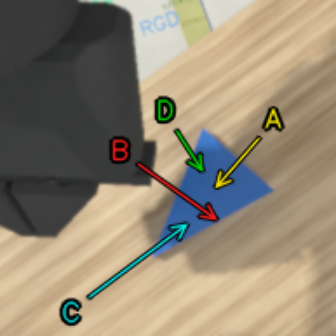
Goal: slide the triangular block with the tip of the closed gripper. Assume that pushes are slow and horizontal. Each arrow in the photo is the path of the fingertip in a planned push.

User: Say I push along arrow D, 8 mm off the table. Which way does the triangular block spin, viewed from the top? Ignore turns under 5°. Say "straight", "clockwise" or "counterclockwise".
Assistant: clockwise
